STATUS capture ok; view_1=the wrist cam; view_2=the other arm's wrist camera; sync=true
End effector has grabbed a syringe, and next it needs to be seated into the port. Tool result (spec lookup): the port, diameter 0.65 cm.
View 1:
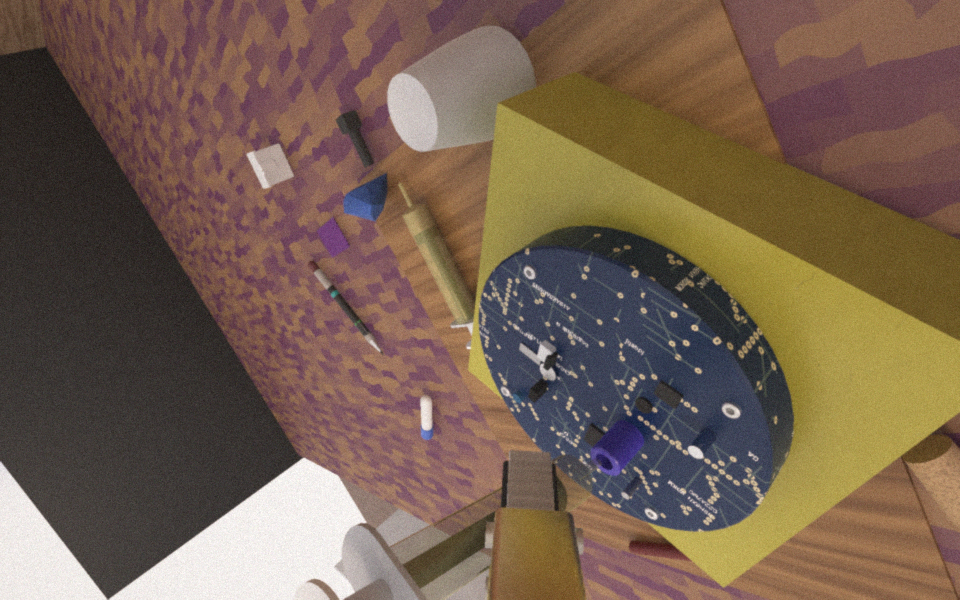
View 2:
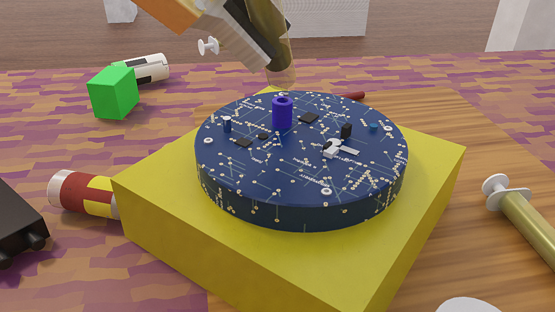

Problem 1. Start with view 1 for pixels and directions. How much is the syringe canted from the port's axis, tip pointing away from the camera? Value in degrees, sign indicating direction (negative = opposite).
26
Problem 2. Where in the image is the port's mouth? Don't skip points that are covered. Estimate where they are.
(604, 462)
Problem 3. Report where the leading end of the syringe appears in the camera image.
(597, 462)
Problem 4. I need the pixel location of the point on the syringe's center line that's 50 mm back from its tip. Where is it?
(505, 519)
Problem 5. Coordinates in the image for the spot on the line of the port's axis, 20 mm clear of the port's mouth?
(567, 503)
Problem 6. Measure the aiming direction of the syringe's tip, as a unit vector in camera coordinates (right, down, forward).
[0.65, -0.06, 0.76]
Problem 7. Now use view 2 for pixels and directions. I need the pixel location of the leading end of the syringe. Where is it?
(286, 98)
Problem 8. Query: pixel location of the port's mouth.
(282, 100)
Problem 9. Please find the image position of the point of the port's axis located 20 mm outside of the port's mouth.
(283, 66)
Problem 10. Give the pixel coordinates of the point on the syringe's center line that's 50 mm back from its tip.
(270, 31)
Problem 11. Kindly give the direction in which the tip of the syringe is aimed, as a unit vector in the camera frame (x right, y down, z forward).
[0.17, 0.50, 0.85]
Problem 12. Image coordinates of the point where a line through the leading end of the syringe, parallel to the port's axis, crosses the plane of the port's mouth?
(286, 99)
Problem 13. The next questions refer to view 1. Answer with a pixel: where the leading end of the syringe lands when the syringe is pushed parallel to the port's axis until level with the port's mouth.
(598, 461)
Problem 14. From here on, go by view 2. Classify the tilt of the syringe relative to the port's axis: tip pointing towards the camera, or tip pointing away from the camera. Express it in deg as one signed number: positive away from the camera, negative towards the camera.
25
